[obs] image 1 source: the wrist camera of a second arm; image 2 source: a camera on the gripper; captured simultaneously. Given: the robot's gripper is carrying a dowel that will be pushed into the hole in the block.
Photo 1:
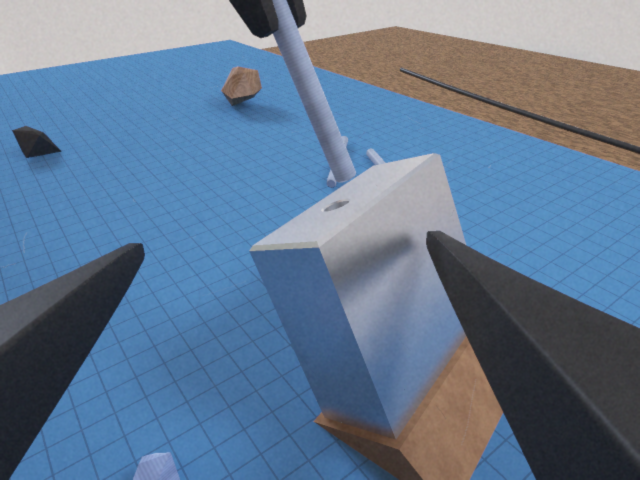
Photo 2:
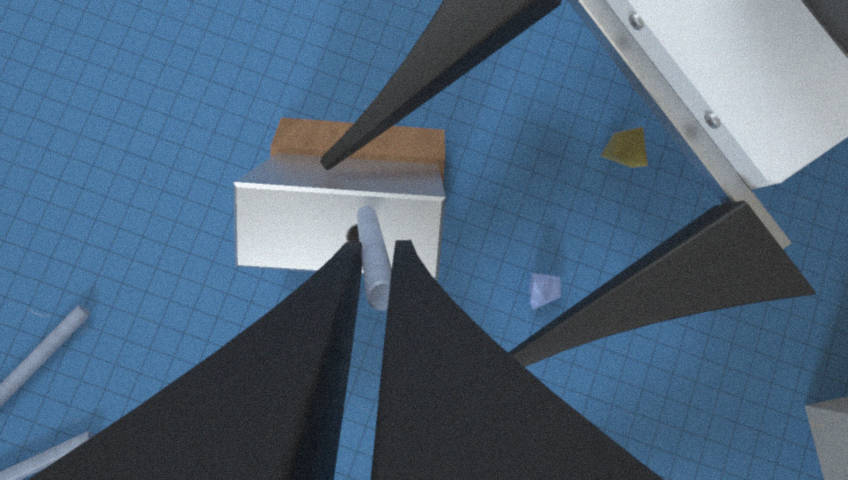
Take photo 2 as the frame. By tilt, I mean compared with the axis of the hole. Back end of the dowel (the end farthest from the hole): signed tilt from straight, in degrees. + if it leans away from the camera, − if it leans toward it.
-3.9°
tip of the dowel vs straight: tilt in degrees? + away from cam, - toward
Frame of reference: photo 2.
+3.9°
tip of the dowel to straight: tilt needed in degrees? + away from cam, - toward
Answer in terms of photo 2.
-3.9°
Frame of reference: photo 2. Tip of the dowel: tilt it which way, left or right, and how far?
6.0° to the right
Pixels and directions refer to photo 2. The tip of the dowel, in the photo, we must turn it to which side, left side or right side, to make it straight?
right
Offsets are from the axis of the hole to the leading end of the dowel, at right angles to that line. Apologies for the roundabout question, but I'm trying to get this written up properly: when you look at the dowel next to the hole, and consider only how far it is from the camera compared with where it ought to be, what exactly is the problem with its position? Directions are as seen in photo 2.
It's too close to the camera
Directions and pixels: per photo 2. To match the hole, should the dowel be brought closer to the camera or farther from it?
Farther
